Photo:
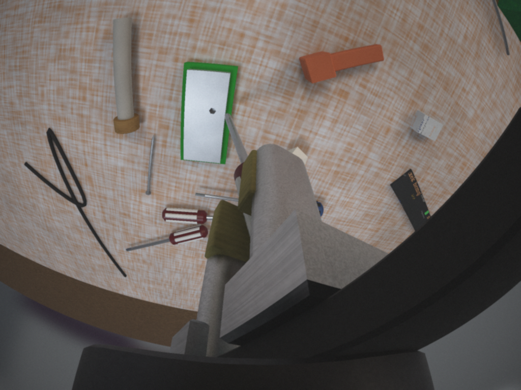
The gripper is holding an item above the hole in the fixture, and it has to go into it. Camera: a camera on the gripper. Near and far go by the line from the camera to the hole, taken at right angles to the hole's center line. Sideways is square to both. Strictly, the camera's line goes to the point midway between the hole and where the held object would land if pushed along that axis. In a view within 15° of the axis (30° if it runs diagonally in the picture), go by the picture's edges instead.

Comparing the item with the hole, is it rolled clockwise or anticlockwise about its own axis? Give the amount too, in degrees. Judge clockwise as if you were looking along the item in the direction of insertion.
Can't tell exactly from this view: probably between 55 degrees clockwise and 14 degrees clockwise. A closer look or another angle would help.

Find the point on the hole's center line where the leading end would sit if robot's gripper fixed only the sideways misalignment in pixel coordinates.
(211, 114)

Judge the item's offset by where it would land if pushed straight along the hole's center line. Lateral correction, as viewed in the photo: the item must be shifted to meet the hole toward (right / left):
Left

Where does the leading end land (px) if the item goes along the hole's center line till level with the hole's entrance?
(228, 112)

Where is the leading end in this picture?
(227, 115)

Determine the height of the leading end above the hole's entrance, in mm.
8.2 mm

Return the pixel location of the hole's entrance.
(212, 111)

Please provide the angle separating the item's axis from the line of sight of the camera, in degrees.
20 degrees

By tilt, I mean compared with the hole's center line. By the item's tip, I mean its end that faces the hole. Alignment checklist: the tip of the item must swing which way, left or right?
right

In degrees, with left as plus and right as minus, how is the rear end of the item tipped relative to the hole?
-11°
